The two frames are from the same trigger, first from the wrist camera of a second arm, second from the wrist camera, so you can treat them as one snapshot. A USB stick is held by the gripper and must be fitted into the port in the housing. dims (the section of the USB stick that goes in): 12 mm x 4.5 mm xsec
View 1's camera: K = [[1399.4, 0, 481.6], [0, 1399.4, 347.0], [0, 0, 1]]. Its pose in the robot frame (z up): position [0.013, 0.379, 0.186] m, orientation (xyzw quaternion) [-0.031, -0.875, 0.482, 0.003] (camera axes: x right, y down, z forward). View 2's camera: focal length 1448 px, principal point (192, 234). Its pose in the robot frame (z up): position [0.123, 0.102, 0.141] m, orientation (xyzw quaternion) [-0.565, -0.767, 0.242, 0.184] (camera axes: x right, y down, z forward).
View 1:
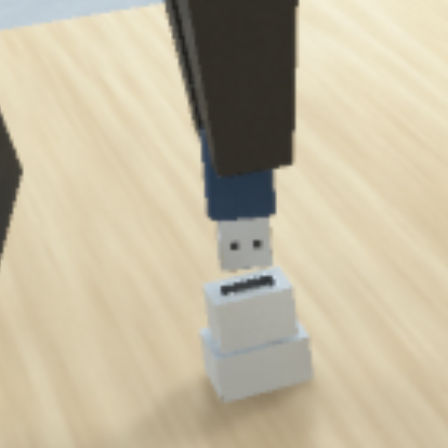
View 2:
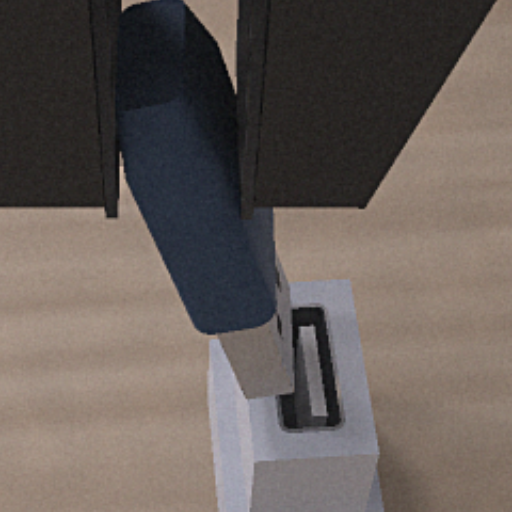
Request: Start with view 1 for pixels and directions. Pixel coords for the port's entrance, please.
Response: (247, 285)

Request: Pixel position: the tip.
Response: (246, 267)

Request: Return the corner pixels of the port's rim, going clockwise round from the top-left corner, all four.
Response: (218, 286), (270, 274), (277, 284), (224, 296)

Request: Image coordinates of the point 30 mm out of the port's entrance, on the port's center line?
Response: (232, 167)

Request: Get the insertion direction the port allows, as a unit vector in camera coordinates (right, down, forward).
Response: [0.02, 0.84, 0.53]

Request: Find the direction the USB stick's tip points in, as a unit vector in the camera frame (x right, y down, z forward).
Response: [0.04, 0.96, 0.26]

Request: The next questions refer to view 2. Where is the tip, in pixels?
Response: (268, 342)

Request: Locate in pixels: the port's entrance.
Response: (304, 366)

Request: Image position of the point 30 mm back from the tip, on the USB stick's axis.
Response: (175, 114)

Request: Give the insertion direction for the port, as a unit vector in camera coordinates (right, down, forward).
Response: [-0.01, 0.58, 0.82]

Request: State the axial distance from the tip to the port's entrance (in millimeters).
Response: 3 mm

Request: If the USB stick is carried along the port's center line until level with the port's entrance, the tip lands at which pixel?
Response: (267, 359)

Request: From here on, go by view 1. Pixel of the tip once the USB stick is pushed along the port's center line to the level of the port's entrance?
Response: (247, 278)

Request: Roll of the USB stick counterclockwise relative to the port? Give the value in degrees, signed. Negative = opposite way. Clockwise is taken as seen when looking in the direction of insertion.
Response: -4

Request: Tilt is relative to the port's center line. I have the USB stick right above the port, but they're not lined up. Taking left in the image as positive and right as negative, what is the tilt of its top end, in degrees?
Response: -3°

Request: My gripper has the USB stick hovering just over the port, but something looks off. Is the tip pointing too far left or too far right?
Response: Too far left.

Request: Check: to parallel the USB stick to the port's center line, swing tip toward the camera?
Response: no

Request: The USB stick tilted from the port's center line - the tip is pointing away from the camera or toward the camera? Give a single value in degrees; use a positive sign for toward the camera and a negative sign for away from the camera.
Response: 17

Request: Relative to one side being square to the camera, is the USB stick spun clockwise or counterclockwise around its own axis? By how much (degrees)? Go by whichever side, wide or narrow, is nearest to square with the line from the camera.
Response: Can't tell exactly from this view: probably between 5° clockwise and 24° counterclockwise. A closer look or another angle would help.

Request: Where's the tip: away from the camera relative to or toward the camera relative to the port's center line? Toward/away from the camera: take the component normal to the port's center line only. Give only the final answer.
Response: away

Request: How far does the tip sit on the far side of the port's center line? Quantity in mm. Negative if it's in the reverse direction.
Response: 3
